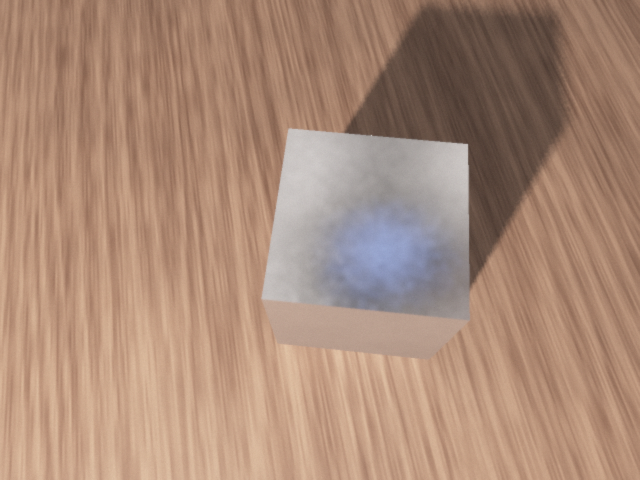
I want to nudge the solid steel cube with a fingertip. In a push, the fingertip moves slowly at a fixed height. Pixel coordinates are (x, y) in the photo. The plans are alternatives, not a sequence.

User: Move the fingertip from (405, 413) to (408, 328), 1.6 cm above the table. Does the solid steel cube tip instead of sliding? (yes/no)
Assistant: no

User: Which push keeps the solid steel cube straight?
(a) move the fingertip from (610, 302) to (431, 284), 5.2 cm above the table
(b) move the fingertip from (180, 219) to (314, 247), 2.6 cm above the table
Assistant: (b)
